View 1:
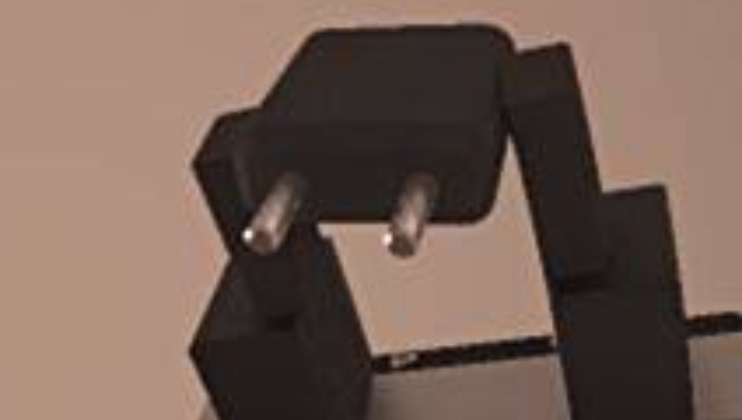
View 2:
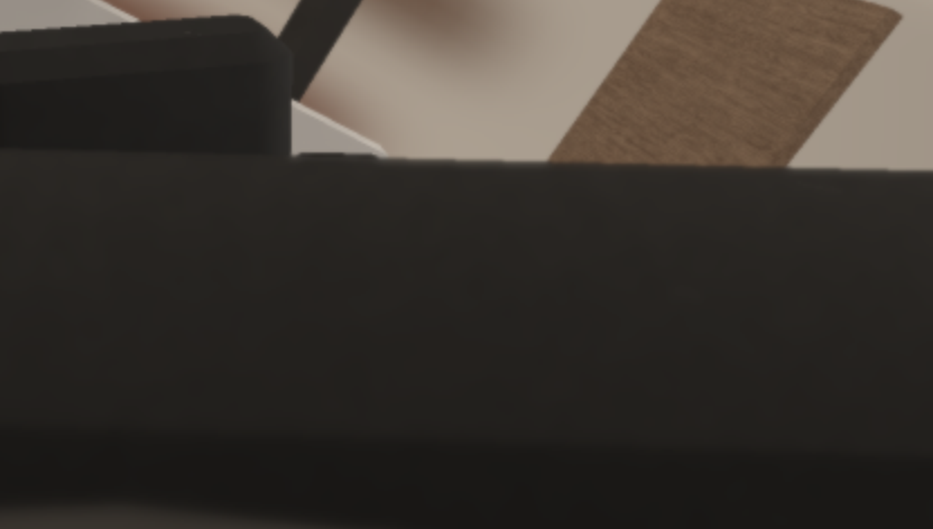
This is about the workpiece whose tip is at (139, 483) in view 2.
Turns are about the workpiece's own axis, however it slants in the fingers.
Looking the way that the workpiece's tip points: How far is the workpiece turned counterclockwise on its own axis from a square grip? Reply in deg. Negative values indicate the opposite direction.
10
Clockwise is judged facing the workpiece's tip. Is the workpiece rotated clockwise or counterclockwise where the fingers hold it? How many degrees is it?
10 deg clockwise
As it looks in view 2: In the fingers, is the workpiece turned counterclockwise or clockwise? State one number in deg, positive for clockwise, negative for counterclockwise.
-10
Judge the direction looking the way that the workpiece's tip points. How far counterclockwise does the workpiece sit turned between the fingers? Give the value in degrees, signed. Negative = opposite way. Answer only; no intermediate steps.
10
